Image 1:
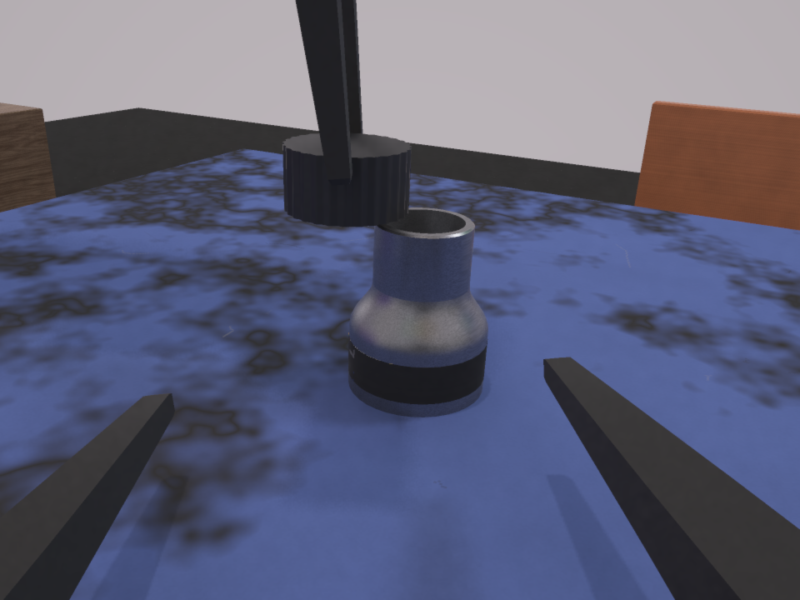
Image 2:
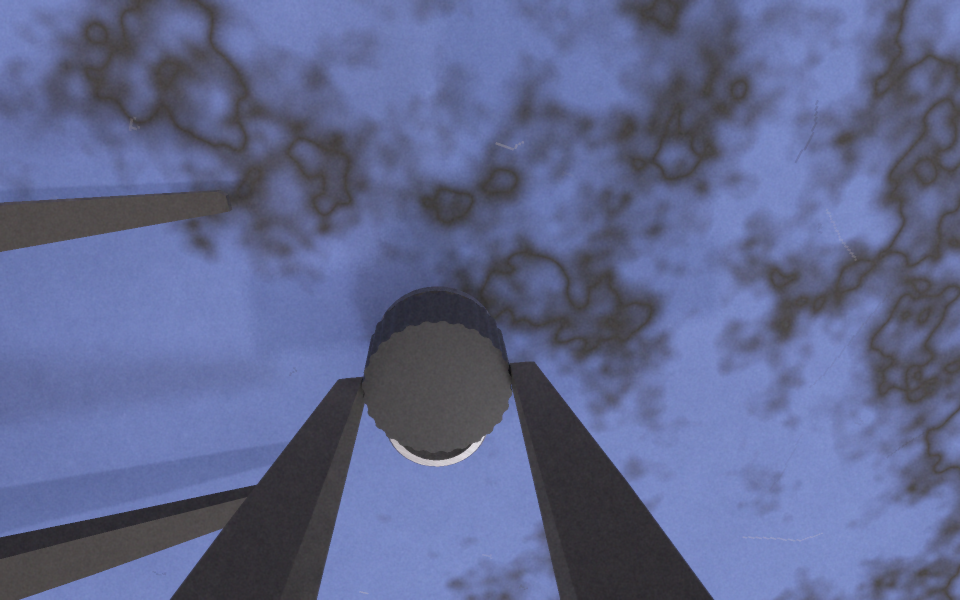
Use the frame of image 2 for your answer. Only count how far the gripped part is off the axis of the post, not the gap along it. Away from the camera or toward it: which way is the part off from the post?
toward

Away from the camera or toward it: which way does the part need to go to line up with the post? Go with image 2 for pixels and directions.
away

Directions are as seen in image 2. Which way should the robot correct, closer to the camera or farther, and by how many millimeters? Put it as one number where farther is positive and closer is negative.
+21 mm
